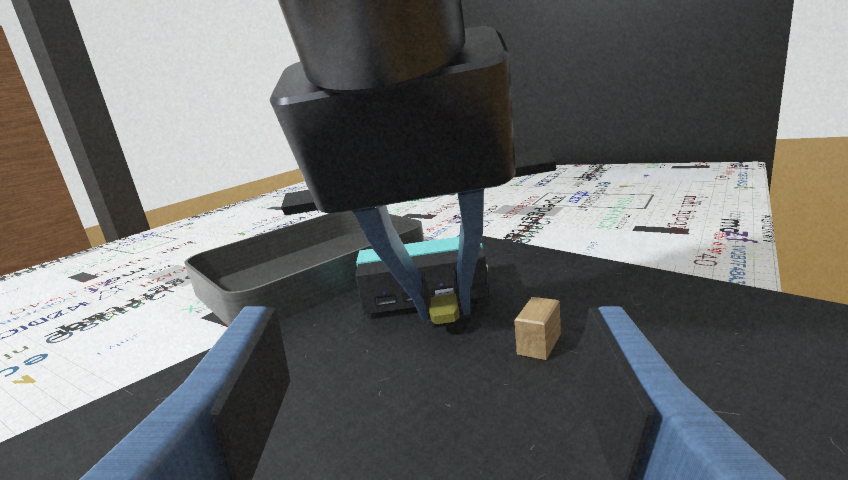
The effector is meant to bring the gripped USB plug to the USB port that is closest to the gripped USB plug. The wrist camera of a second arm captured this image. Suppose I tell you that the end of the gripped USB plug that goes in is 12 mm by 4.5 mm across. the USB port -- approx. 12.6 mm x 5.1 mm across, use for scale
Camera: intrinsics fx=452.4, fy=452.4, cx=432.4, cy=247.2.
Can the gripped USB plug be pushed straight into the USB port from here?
No. Tilt the gripped USB plug's rear end 5° right, pivoting on its tip. Twist it 3° clockwise, as seen from its rear end. Shift the gripped USB plug 1.5 mm left and 0.5 mm farther from the camera. Then guide it straight in.
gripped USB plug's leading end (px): [444, 292]
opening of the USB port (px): [442, 291]
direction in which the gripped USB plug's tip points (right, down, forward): [0.03, -0.34, 0.94]
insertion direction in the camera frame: [-0.06, -0.33, 0.94]
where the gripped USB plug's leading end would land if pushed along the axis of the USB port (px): [444, 290]
